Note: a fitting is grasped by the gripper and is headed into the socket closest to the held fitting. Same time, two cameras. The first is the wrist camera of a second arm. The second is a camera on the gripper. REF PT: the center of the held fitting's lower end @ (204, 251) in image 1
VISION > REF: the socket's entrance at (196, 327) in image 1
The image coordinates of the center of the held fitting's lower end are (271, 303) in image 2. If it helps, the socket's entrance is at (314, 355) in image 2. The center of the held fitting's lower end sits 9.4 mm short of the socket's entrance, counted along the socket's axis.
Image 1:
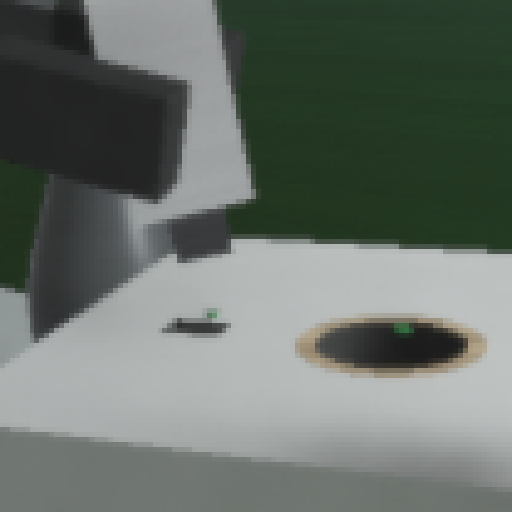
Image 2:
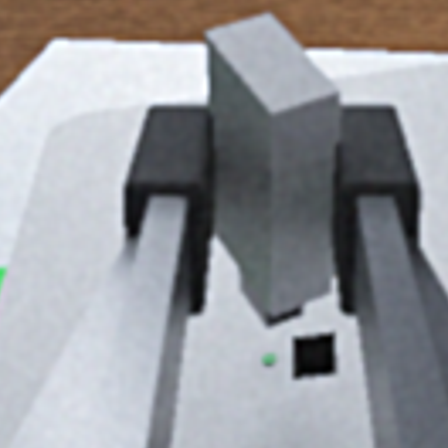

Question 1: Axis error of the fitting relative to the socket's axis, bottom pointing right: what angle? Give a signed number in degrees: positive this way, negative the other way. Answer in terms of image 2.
-9

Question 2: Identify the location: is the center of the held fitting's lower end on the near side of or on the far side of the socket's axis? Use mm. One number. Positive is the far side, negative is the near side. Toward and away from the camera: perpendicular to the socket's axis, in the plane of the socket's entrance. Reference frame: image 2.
0.6

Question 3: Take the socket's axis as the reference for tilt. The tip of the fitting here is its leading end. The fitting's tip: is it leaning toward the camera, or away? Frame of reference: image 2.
away

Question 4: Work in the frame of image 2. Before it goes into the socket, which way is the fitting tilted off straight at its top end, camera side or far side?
Camera side

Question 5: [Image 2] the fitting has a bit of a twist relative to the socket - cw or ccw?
ccw

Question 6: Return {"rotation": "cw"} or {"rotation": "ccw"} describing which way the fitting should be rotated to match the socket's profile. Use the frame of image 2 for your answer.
{"rotation": "cw"}

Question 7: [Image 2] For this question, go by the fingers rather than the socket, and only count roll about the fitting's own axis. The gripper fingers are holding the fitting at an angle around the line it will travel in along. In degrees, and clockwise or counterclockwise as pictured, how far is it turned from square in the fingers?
27 degrees, counterclockwise
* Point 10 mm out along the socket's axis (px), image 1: (193, 254)
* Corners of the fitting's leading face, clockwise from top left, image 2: (238, 291), (275, 277), (304, 316), (266, 331)
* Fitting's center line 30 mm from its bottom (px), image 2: (270, 110)
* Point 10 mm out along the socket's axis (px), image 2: (301, 296)
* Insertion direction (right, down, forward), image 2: [0.16, 0.86, 0.48]
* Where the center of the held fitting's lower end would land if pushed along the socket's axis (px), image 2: (284, 359)
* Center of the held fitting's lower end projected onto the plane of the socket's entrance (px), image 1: (207, 319)

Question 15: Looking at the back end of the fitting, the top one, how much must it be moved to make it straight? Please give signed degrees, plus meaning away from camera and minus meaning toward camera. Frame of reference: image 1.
+7°

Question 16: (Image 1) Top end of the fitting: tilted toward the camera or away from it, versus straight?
Toward
